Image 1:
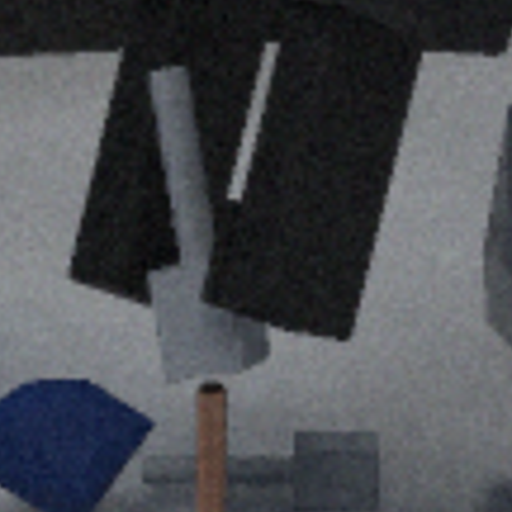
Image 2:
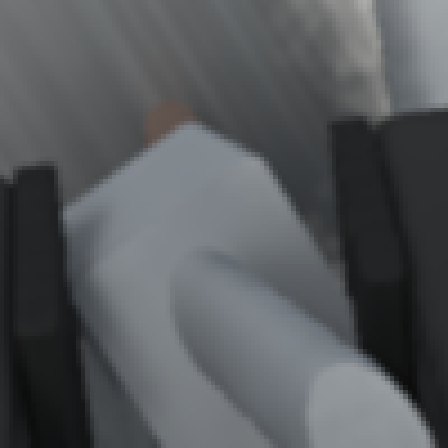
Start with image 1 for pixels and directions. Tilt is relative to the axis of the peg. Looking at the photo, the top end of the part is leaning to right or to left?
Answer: left
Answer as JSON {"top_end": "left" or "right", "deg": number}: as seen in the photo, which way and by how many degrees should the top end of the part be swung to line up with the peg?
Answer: {"top_end": "right", "deg": 9.9}
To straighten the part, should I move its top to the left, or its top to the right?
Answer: Top to the right
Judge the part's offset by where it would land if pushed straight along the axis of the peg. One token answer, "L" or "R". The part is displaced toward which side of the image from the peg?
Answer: R
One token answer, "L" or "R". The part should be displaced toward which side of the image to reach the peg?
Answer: L
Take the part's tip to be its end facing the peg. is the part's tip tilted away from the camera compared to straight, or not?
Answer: no
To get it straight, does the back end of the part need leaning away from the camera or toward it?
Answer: Toward the camera
